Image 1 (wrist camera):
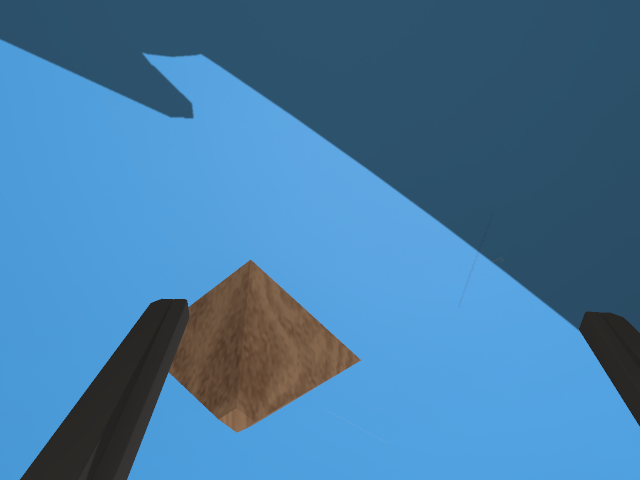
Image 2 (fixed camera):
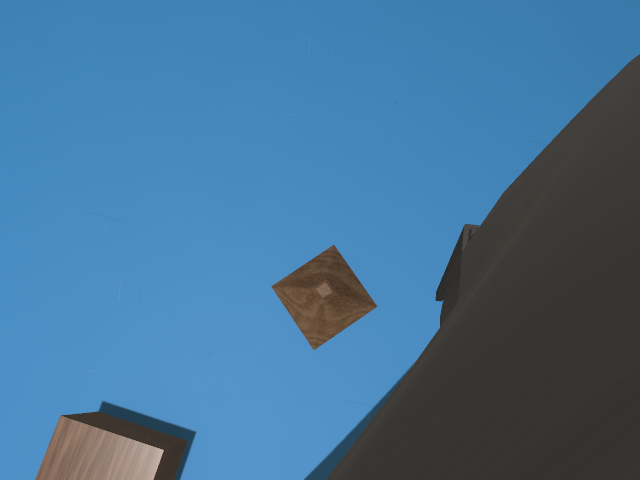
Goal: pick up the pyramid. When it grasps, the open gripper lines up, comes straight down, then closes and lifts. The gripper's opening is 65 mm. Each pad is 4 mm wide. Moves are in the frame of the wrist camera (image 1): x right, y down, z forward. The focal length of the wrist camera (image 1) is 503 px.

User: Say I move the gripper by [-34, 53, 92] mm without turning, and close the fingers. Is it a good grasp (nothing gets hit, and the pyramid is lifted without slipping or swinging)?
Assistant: No
